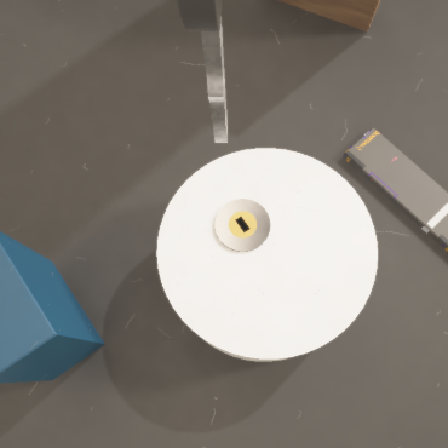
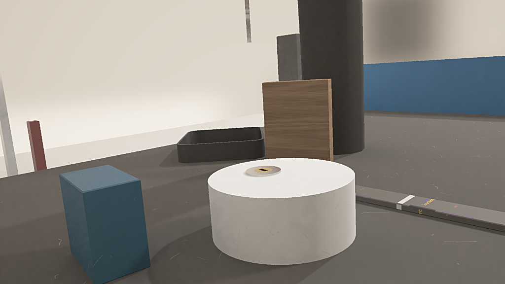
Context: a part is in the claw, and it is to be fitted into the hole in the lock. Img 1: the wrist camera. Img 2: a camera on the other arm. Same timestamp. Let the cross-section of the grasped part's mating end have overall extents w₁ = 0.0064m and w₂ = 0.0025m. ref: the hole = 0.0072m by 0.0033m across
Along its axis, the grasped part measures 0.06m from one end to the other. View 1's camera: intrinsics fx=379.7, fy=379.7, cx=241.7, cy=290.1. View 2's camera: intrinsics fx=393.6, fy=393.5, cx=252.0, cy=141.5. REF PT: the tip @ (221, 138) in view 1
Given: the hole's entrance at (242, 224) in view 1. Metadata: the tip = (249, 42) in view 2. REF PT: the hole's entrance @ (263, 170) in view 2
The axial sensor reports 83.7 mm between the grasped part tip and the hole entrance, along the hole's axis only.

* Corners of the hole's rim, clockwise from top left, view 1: (234, 220), (241, 216), (250, 228), (244, 232)
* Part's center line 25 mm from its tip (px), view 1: (212, 33)
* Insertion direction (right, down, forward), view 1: [0.00, 0.21, 0.98]
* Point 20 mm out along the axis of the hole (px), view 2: (261, 141)
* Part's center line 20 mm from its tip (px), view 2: (247, 8)
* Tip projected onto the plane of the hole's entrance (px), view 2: (257, 176)
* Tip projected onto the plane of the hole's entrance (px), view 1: (232, 257)

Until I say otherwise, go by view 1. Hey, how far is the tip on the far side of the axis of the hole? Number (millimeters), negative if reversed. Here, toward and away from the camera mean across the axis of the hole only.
-14.5

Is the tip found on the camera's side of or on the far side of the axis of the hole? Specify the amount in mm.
Camera's side, 14.5 mm

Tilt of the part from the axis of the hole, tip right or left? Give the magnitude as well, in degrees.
0°

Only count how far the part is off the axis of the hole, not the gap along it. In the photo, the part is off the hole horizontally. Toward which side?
The left side

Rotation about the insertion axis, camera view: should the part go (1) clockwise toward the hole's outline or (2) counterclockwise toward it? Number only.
2
